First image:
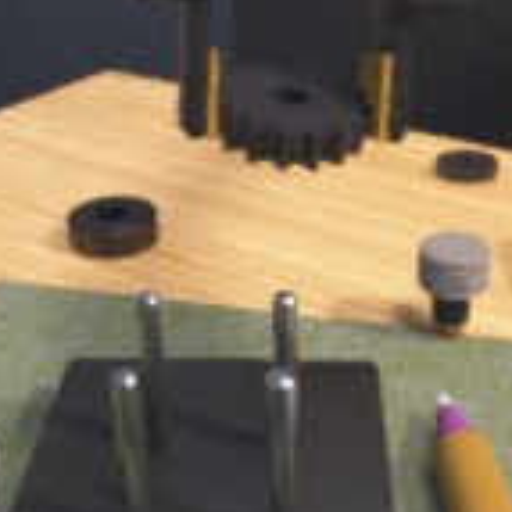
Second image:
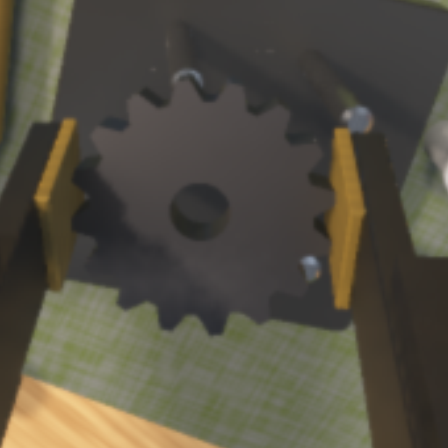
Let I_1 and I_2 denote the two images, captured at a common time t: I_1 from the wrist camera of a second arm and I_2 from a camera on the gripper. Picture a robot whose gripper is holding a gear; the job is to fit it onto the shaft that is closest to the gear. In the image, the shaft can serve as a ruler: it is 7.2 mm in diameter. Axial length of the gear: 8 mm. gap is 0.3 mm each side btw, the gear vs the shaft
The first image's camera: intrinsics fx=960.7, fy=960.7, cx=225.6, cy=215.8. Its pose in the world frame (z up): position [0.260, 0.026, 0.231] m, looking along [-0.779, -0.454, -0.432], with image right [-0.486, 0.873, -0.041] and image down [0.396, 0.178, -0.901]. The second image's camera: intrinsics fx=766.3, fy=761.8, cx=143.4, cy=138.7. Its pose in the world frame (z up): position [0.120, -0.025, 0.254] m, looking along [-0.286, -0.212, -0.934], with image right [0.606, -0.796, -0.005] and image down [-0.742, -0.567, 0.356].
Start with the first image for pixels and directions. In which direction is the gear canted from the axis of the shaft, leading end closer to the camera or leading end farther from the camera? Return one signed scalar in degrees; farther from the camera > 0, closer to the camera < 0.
+8
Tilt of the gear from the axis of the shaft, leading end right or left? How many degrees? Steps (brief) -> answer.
Leading end at [285, 129]
10 mm back along its center line: [292, 86]
If it were straight, that would be at [284, 83]
The difference has a component of 7.0 px right
At about 4.89 px/mm, that's 7.0 / 4.89 = 1.4 mm
Its tail end leans asin(1.4 / 10) = 8° that way, so its leading end points left
=> left, 8°
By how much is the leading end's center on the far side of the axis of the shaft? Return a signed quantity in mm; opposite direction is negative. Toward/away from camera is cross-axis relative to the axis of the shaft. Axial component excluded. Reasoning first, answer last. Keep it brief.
The first image: leading end at [285, 129], shaft at [281, 374]
The second image: leading end at [202, 195], shaft at [187, 87]
Let g be the gap along the axis, d the offset away from the first image's camera, and s the offset to the right in the first image
s ≈ 1.9 mm
In the first image it looks 50.8 mm out along the axis: 0.82 g + 0.57 d = 50.8
In the second image it looks 15.0 mm out along the axis: 0.3 g + 0.89 d - 0.34 s = 15.0
Solving: g = 64.9 mm, d = -4.3 mm
=> -4.3
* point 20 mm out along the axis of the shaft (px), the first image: [280, 303]
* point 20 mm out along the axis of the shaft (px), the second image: [192, 117]
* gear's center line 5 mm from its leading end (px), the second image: [201, 205]
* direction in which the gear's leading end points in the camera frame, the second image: [0.12, -0.19, 0.97]
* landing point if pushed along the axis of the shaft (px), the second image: [182, 67]
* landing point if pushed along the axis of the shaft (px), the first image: [289, 384]
